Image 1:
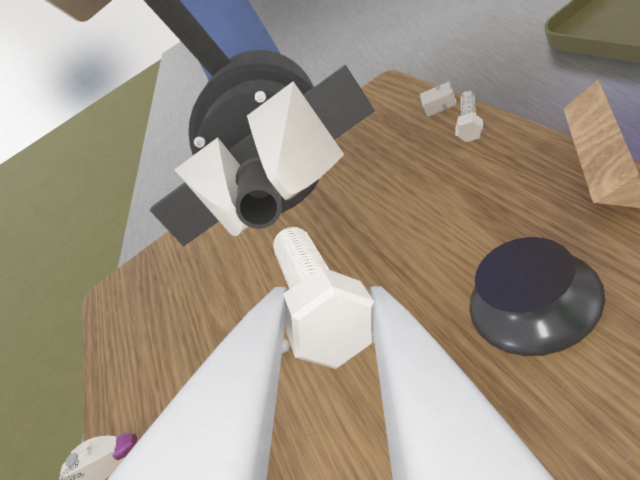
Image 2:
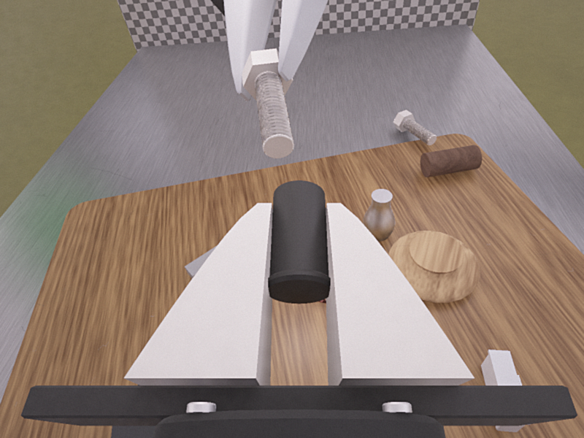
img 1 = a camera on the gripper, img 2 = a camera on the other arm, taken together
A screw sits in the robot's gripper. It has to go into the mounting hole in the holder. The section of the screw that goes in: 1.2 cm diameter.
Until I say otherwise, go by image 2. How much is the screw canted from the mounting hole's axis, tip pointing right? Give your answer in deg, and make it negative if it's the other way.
8
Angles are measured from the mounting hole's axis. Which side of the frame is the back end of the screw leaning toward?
Left
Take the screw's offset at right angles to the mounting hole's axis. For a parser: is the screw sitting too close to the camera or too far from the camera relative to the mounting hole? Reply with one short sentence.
It is too far from the camera.
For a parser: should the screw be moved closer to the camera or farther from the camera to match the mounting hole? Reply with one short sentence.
It should be moved closer to the camera.
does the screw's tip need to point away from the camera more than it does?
yes
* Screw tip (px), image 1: [291, 244]
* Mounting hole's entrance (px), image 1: [258, 207]
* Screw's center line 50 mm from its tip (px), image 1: [334, 330]
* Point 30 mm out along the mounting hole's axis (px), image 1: [257, 244]
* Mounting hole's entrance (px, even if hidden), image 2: [299, 196]
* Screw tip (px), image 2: [278, 147]
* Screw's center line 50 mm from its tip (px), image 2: [265, 69]
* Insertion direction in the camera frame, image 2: [0.00, 0.85, -0.53]
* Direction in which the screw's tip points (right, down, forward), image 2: [0.14, 0.81, -0.57]
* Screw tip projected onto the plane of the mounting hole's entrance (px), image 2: [276, 209]
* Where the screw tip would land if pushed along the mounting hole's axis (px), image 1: [288, 210]
